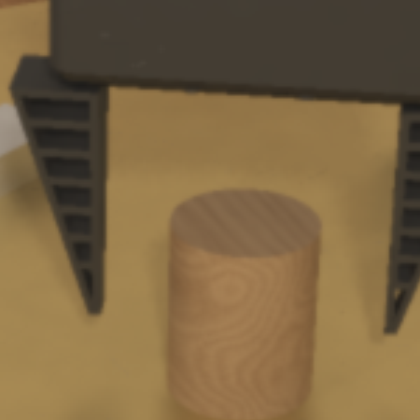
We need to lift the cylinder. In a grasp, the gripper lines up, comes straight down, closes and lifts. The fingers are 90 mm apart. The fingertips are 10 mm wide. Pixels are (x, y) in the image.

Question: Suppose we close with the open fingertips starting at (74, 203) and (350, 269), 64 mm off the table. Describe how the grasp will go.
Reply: The fingers miss it, and close on air.
